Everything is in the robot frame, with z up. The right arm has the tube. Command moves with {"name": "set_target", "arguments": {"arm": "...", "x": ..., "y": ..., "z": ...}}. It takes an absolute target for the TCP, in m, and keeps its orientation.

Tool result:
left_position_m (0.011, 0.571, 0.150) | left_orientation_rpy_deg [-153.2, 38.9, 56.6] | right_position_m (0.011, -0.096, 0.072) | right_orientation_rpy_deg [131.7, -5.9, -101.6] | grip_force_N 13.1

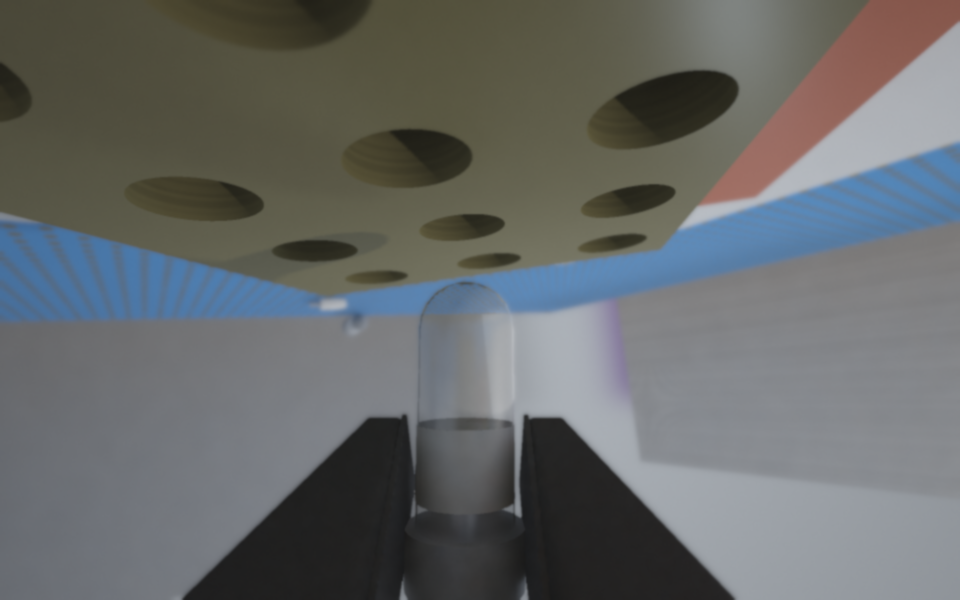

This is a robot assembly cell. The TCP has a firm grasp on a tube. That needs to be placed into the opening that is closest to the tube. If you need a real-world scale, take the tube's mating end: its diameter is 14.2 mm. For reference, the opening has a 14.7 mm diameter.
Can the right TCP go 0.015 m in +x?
{"name": "set_target", "arguments": {"arm": "right", "x": 0.026, "y": -0.096, "z": 0.072}}
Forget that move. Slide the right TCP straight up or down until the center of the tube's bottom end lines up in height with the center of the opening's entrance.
{"name": "set_target", "arguments": {"arm": "right", "x": 0.011, "y": -0.096, "z": 0.061}}
